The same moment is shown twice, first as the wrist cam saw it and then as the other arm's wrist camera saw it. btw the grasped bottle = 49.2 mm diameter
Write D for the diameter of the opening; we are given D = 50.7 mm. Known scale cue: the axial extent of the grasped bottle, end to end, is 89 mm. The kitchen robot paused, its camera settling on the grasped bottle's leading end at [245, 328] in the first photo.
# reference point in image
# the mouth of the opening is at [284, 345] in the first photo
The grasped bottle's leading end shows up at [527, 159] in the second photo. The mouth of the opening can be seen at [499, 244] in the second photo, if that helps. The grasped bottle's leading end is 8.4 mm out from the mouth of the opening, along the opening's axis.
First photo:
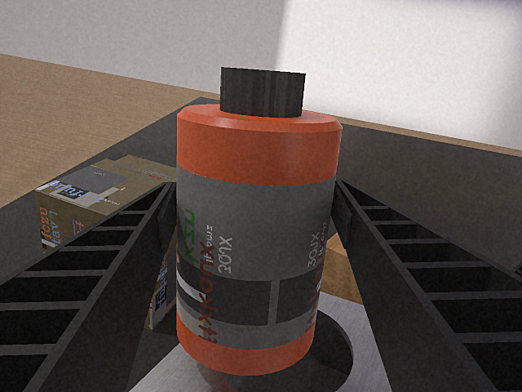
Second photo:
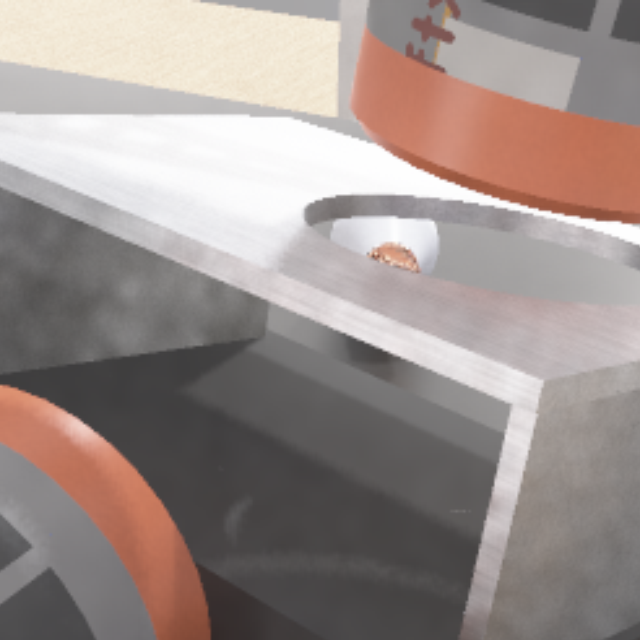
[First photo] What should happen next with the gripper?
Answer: Tilt the grasped bottle's tail end 5 degrees left and 4 degrees toward the camera, pivoting on its leading end. Move the grasped bottle 14 mm right. Then push it straight in.
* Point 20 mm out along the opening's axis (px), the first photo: [284, 302]
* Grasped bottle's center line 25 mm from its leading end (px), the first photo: [249, 267]
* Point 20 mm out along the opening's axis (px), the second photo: [535, 72]
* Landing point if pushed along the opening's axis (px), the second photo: [513, 225]
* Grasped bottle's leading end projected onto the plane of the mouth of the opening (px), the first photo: [246, 345]
